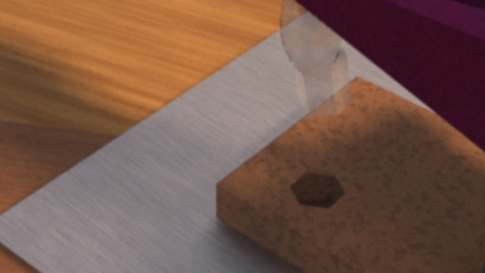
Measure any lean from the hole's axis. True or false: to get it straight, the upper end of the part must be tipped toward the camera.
True
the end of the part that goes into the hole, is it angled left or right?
right
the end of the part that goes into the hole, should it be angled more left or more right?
left
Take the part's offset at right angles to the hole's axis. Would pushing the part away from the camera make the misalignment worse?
Yes
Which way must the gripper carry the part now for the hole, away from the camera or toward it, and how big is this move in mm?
Toward the camera, 1.8 mm.
